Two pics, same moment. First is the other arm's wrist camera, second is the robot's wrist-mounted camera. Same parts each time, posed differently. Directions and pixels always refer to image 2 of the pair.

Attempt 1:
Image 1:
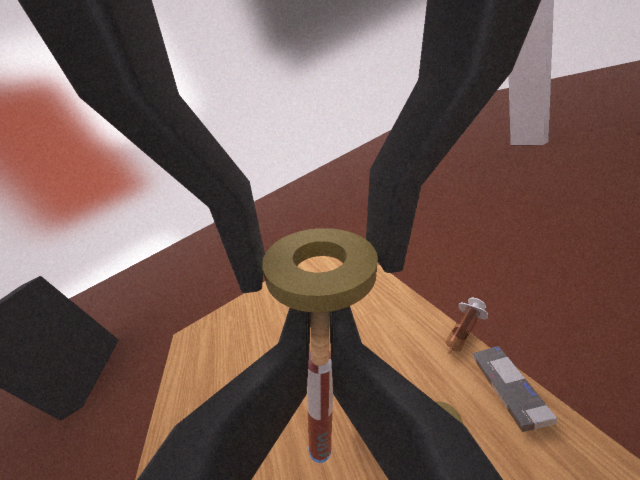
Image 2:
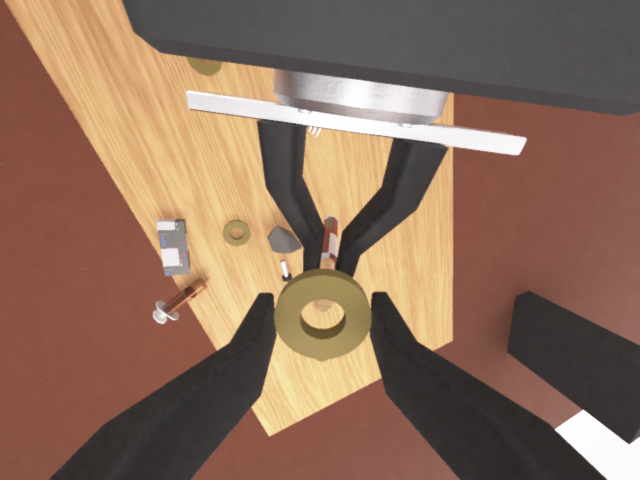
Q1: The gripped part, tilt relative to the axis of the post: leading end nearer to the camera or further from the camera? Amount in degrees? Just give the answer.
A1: 4.8° further

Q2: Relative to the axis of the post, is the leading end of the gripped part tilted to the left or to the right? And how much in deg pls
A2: 3.4° left
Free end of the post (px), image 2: [323, 306]

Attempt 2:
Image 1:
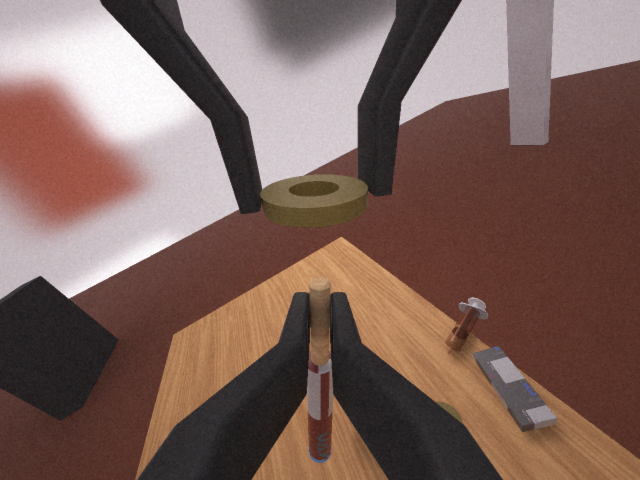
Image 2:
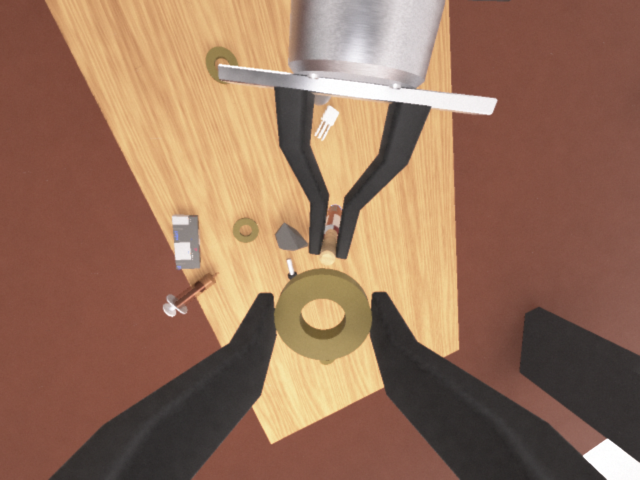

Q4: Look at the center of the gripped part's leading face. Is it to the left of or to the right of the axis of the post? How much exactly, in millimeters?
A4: 2 mm right

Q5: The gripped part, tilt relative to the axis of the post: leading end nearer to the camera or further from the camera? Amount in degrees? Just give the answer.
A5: 2.9° further

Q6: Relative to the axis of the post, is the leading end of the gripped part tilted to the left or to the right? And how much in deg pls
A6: 3.0° left
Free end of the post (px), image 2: [326, 259]

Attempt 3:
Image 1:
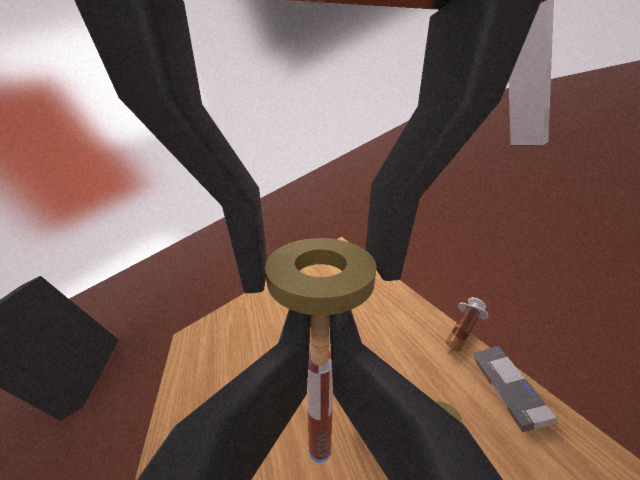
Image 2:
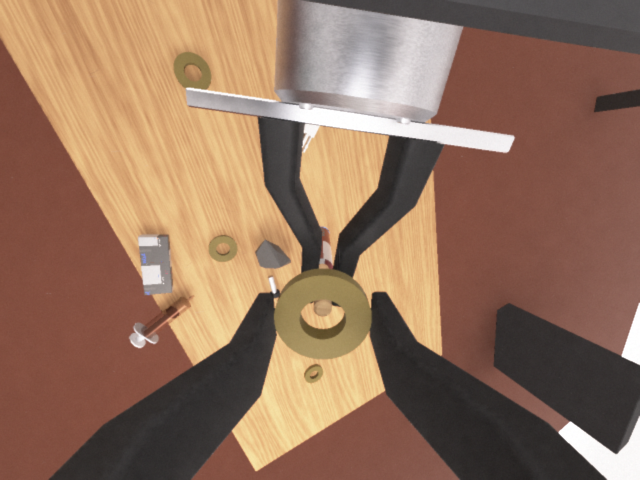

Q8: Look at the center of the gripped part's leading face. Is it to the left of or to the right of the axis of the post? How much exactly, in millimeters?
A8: 0 mm

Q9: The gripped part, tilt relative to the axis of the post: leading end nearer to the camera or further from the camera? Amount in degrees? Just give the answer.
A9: 0.2° further

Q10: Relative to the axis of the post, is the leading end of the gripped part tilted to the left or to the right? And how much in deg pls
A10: 0.1° right
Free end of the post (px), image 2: [322, 310]

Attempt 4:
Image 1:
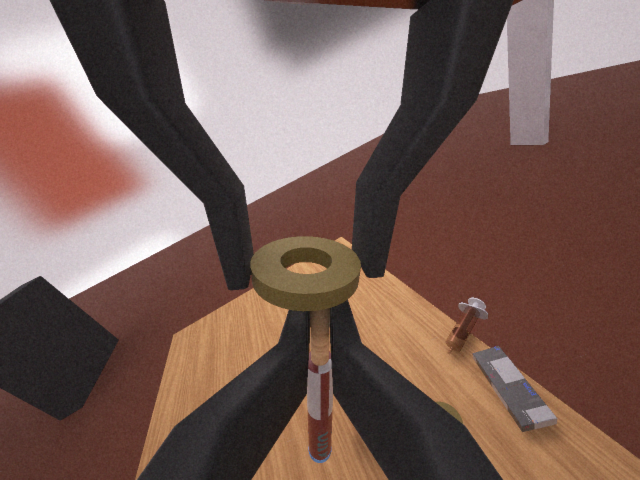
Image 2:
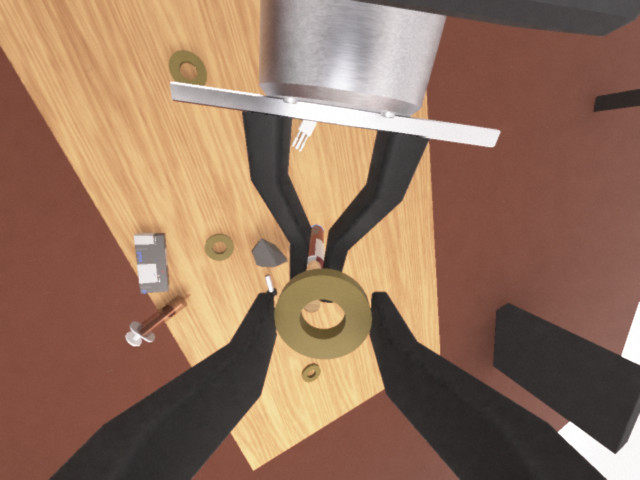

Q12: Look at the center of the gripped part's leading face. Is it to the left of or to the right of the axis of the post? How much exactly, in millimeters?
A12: 6 mm right

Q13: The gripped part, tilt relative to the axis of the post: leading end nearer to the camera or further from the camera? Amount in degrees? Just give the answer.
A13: 0.0°

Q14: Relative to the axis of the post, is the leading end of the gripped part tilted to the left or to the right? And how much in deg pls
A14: 2.5° right
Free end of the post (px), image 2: [311, 306]
